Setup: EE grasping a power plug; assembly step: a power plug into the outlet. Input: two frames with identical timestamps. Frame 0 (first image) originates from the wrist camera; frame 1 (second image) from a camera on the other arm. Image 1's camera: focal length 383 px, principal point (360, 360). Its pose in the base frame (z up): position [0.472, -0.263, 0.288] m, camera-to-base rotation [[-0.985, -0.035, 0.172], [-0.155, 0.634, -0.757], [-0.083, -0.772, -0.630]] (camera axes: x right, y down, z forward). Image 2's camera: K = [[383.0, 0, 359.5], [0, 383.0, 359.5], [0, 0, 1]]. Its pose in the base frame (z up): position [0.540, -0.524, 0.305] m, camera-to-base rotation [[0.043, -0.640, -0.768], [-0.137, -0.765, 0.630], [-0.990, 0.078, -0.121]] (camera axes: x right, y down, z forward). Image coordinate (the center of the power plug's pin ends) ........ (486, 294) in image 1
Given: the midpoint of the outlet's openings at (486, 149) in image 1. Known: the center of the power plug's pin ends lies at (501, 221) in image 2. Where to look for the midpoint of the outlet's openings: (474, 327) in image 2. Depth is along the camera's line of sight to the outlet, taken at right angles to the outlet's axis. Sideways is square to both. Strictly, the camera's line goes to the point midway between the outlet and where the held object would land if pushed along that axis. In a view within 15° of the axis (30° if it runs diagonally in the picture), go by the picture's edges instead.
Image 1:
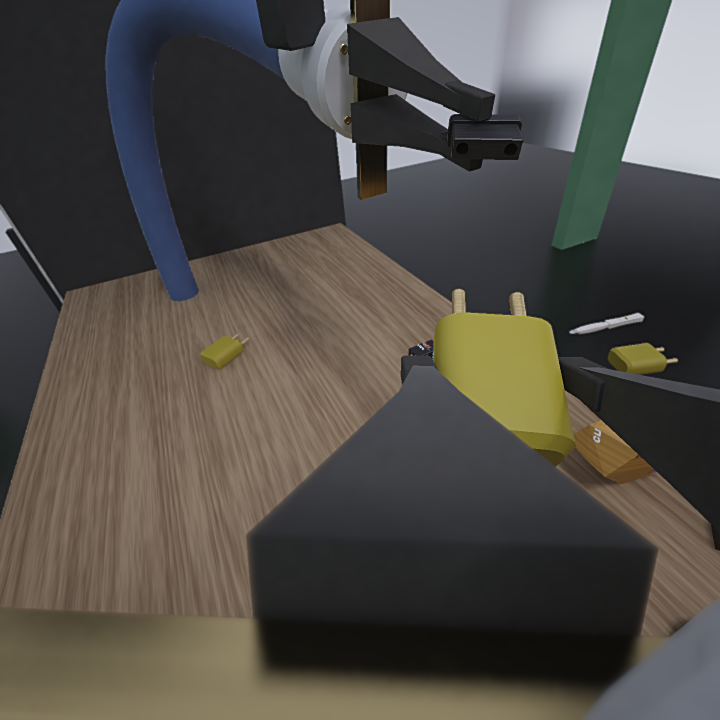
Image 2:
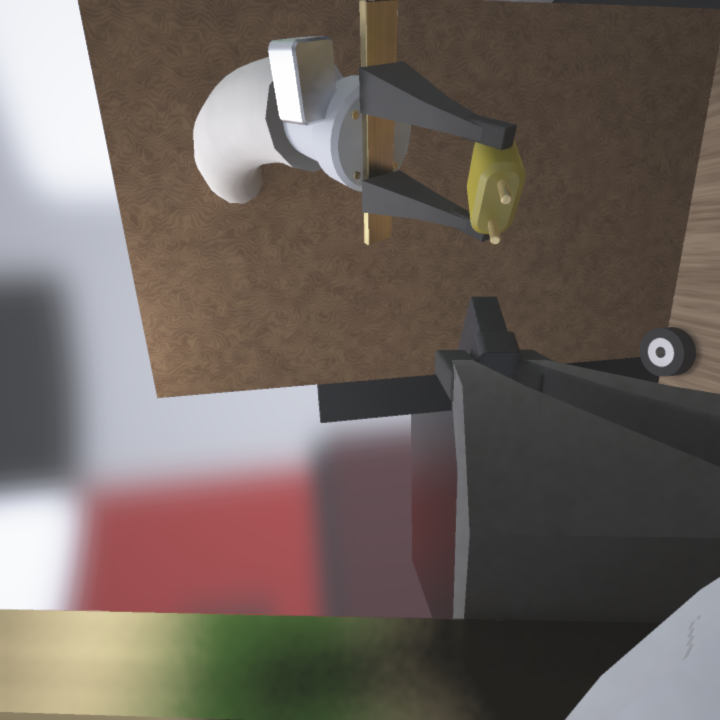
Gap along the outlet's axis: 64 mm

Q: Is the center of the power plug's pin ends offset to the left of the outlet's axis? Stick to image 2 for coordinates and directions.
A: No

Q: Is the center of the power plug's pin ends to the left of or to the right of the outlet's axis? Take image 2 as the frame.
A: Right

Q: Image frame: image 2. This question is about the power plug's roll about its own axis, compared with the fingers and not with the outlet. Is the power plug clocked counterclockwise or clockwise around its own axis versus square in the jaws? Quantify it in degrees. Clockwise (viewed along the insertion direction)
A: Counterclockwise, 1°
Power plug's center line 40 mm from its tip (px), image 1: (495, 397)
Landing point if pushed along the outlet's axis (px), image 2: (543, 327)
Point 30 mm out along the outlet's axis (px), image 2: (461, 270)

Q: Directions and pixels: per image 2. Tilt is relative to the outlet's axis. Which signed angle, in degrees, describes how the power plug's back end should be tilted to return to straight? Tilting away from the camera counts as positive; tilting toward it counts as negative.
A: -3°
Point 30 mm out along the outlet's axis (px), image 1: (492, 182)
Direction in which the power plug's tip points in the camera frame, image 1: [0.13, -0.81, 0.57]
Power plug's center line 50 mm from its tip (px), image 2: (490, 170)

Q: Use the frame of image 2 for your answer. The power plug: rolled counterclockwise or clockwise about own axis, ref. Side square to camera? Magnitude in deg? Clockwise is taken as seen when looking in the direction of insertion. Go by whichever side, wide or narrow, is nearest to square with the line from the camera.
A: Counterclockwise, 23°
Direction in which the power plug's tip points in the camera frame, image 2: [-0.13, 0.76, -0.64]

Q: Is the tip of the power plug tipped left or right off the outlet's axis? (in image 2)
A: Left
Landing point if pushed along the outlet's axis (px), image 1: (476, 202)

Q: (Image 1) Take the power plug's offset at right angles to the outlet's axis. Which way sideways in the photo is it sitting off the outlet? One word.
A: left

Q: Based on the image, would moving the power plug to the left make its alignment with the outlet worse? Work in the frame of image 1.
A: Yes
